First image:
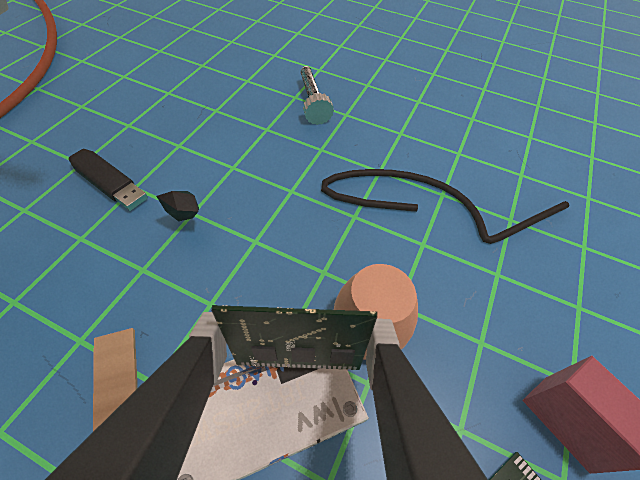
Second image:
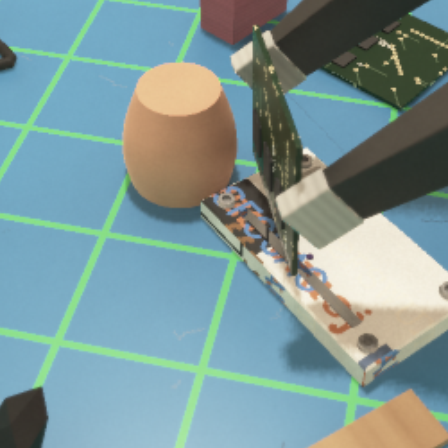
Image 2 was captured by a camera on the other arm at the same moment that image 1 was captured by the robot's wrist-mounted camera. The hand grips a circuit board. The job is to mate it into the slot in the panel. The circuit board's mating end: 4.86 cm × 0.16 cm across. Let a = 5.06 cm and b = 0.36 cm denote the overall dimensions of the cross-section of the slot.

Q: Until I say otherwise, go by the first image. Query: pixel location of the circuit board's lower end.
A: [298, 365]
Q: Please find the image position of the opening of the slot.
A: [251, 371]
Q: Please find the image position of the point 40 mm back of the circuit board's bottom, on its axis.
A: [295, 323]
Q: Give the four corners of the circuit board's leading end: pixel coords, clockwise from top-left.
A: [238, 361], [358, 366], [358, 370], [238, 365]
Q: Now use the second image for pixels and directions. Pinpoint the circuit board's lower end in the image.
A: [273, 210]
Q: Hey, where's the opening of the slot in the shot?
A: [297, 264]
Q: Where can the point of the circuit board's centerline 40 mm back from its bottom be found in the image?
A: [275, 108]
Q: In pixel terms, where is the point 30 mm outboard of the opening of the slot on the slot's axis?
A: [303, 188]
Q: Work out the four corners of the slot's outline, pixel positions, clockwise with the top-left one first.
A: [238, 213], [247, 207], [362, 322], [352, 328]
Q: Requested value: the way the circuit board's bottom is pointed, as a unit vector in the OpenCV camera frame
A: [0.00, 0.74, 0.67]
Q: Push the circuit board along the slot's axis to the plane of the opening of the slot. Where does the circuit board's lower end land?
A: [273, 217]
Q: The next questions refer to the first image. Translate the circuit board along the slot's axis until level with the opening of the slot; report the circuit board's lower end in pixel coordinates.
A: [298, 367]
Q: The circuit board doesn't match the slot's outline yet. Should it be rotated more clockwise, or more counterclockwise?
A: It should be rotated more counterclockwise.
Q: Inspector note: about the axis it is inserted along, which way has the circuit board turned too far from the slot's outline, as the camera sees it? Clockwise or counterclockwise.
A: clockwise
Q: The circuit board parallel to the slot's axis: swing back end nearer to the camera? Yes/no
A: Yes
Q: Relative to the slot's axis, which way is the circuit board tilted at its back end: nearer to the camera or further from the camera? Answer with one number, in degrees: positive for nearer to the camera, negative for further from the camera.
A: -3
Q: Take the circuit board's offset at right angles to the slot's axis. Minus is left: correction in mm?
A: -18.5 mm
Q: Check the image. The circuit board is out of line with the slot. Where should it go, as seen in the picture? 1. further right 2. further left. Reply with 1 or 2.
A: 2
